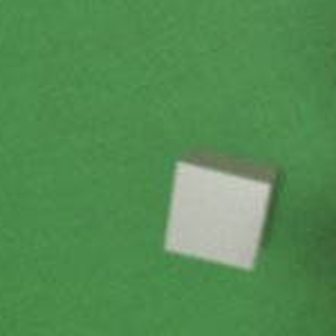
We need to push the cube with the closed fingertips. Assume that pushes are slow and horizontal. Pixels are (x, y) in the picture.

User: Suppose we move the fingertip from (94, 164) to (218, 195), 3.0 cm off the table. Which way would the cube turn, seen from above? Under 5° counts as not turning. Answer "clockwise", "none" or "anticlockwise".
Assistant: clockwise
